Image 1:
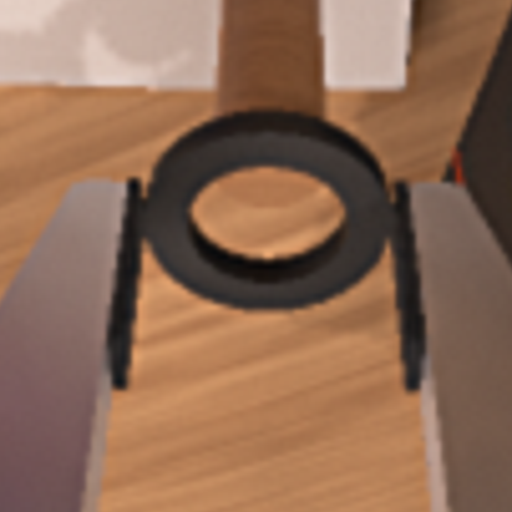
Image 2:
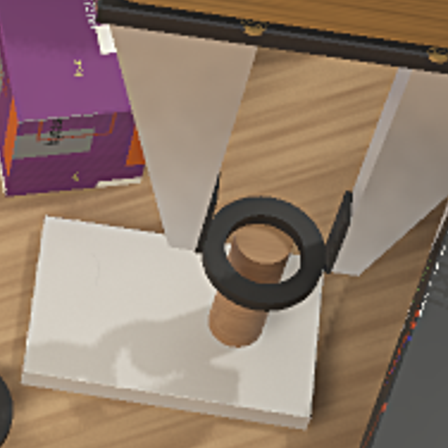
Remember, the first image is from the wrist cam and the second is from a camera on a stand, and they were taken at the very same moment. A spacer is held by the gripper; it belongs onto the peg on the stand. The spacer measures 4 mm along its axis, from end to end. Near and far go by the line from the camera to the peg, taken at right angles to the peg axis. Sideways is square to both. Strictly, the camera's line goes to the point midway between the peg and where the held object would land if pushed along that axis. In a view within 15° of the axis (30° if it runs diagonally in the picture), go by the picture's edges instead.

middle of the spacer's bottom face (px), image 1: (267, 202)
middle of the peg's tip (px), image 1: (270, 165)
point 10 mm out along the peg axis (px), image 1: (269, 228)
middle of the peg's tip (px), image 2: (264, 237)
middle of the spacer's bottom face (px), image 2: (261, 258)
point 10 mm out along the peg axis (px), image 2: (271, 215)
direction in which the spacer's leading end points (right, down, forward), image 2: [0.01, 0.50, 0.87]
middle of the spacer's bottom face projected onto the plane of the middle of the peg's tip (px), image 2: (261, 258)
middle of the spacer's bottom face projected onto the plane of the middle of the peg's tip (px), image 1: (267, 201)
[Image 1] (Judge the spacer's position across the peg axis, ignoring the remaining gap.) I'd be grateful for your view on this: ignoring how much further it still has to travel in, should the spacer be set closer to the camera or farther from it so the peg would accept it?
closer
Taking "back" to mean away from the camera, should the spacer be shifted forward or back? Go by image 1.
forward
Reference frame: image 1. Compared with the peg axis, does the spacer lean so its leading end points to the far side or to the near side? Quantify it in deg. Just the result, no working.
0°
